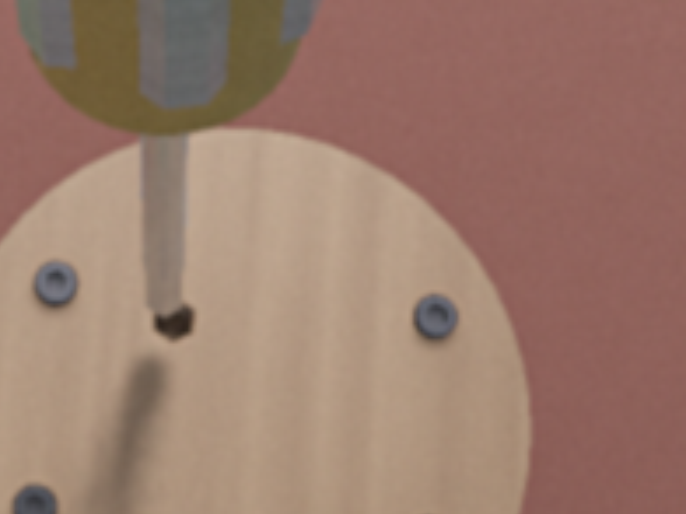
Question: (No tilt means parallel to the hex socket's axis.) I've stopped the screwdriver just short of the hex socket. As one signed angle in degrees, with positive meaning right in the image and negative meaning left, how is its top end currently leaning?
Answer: -3.8°
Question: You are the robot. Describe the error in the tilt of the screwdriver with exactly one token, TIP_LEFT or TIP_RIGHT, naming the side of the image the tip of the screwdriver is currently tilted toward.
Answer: TIP_RIGHT
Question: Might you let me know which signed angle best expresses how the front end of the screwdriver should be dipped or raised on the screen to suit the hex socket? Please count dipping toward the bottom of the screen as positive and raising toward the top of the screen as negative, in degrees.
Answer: -9.3°
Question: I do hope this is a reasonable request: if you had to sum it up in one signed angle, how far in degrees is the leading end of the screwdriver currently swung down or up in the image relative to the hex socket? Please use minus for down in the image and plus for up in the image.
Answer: -9.3°
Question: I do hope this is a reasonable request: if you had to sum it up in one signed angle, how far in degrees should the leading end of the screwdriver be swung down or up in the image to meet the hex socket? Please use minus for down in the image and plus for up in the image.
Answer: +9.3°
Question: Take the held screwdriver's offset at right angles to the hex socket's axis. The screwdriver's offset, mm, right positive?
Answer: -1.7 mm
